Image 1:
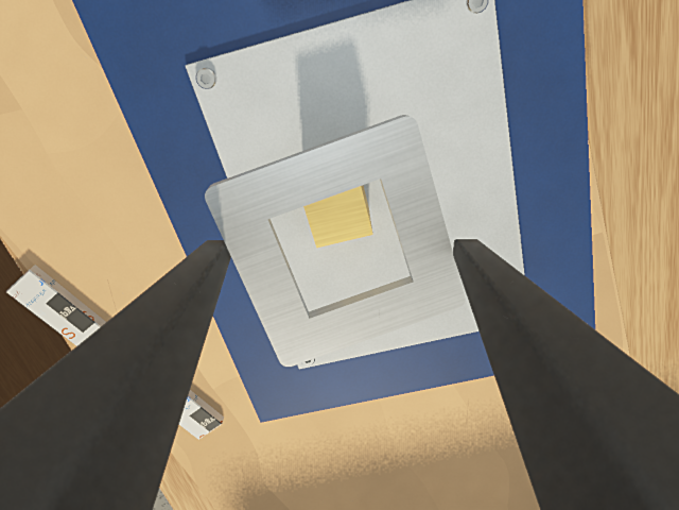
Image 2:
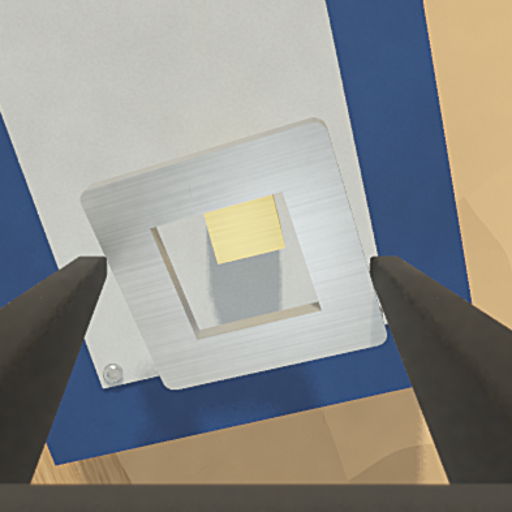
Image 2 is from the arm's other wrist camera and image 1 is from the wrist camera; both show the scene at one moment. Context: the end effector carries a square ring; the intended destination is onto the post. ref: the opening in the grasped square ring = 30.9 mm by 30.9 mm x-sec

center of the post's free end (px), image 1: (337, 215)
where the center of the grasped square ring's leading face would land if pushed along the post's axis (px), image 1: (341, 213)
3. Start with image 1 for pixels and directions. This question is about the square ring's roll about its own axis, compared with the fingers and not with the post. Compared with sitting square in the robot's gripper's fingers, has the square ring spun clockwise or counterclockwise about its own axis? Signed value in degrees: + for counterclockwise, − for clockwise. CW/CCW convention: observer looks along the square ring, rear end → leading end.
+19
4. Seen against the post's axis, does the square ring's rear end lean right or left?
right
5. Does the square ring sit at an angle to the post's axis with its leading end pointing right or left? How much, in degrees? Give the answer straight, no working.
left, 5 degrees
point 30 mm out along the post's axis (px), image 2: (244, 268)
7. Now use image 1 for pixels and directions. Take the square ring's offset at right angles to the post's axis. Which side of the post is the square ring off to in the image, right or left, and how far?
Right, 1.3 mm
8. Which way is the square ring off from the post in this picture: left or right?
right
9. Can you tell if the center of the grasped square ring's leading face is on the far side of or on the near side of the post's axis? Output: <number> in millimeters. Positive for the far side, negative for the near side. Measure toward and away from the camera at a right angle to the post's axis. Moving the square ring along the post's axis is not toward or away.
-0.7
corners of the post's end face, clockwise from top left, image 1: (299, 194), (359, 179), (373, 234), (316, 248)
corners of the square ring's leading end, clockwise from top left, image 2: (82, 186), (322, 113), (387, 332), (170, 380)
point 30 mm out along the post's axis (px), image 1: (337, 257)
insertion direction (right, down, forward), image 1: [0.00, -0.45, 0.89]
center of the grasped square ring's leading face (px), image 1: (341, 246)
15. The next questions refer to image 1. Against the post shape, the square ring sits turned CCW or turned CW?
CCW
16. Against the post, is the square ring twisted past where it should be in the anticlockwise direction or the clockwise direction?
anticlockwise
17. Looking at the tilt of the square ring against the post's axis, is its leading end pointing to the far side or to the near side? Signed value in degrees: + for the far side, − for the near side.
+6
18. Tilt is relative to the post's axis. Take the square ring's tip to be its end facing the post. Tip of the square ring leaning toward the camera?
No
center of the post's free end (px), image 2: (243, 224)
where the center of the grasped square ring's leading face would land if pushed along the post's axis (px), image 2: (238, 226)
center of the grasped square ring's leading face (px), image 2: (238, 261)
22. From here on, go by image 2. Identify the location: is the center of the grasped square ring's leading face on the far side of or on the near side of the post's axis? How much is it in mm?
far side, 0.6 mm
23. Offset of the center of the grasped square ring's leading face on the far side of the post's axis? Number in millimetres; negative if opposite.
+0.6
